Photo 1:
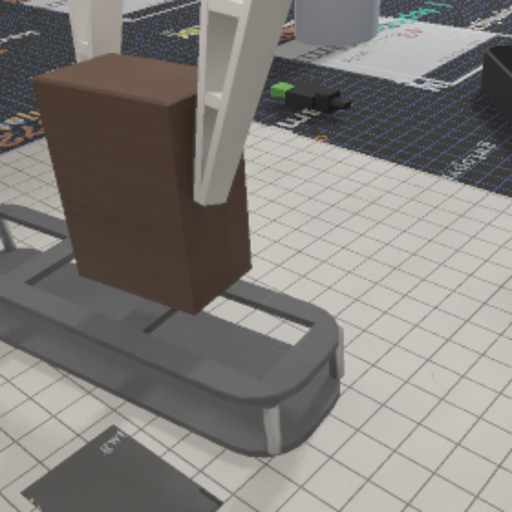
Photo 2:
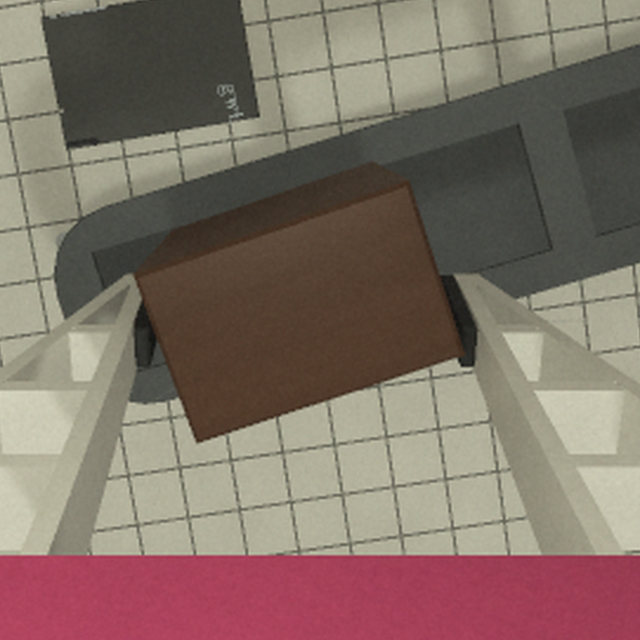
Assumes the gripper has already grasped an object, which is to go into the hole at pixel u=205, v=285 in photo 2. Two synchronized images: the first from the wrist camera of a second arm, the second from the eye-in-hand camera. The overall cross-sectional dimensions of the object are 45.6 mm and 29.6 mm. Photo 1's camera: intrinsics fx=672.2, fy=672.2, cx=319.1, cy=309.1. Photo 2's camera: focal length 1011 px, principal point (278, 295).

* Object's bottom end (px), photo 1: (166, 274)
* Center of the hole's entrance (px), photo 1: (228, 327)
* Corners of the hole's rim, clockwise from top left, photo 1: (141, 331), (202, 283), (315, 323), (260, 380)
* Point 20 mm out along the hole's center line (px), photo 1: (221, 275)
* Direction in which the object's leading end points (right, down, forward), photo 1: [0.00, 0.82, 0.57]
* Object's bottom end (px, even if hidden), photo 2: (293, 259)
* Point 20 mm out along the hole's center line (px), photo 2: (197, 297)
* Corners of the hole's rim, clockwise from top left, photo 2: (91, 252), (281, 195), (319, 319), (130, 374)
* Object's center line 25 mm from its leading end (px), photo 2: (296, 277)
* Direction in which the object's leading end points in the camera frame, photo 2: [0.00, -0.18, 0.98]
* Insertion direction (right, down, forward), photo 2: [0.01, -0.13, 0.99]
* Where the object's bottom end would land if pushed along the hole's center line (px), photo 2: (293, 253)
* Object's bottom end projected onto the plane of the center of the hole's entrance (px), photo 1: (173, 309)

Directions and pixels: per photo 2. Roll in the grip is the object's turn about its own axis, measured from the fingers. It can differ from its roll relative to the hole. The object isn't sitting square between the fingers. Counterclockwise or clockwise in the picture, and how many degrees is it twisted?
Counterclockwise, 19°

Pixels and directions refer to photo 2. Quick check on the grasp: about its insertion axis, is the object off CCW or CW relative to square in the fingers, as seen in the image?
CCW

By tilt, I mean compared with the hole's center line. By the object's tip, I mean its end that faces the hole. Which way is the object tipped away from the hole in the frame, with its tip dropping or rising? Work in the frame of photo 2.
rising

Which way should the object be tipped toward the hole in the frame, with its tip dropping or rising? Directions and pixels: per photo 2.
dropping

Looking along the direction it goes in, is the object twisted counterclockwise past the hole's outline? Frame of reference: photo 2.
Yes.

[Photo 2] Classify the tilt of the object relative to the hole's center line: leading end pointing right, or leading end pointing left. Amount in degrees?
1° left

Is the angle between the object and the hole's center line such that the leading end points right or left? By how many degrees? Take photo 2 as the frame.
1° left

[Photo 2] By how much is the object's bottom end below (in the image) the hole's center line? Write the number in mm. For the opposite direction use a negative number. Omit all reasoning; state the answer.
-8

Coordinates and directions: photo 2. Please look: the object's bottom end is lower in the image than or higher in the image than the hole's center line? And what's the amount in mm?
8 mm higher
